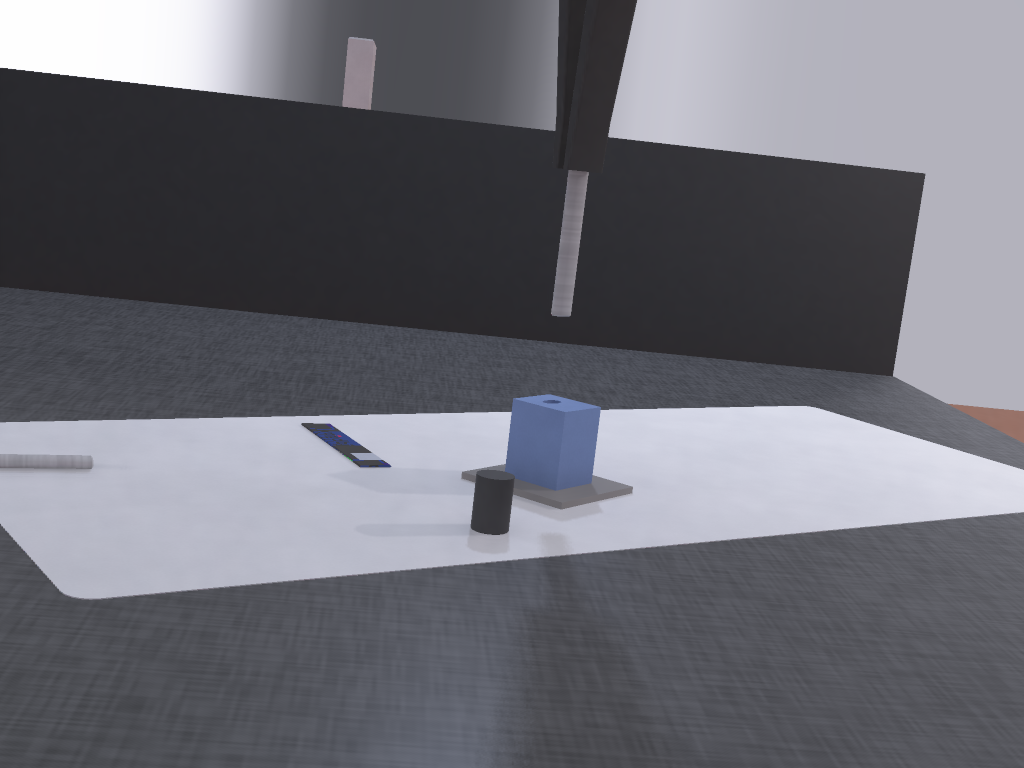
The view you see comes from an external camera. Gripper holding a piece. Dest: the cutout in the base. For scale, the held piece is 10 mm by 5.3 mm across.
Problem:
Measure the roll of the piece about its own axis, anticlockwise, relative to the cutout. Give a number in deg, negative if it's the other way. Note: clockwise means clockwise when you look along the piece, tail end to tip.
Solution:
-23
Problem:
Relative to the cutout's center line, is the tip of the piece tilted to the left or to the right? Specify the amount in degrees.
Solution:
0°
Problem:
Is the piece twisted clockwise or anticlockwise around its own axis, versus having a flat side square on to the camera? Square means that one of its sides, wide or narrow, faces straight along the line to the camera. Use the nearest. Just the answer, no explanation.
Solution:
Anticlockwise
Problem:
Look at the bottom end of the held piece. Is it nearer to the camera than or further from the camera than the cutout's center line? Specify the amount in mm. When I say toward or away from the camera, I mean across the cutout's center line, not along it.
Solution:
Hard to tell from this view: somewhere between 2 mm nearer and 9 mm further. A closer look or another angle would help.
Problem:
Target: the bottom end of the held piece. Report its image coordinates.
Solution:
[560, 315]
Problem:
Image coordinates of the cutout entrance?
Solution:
[551, 401]
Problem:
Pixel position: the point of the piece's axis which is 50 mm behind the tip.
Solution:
[574, 206]
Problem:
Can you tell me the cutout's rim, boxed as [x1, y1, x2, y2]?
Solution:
[542, 400, 561, 403]
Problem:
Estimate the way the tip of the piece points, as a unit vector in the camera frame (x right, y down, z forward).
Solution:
[-0.12, 0.98, 0.19]
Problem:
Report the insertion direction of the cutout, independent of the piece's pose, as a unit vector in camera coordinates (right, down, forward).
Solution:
[-0.11, 0.98, 0.17]
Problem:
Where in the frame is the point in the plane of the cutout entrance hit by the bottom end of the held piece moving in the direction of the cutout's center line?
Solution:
[550, 401]
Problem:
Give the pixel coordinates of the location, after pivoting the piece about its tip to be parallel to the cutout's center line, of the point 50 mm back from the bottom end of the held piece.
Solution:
[573, 206]
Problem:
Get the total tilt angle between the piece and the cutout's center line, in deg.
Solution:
1°
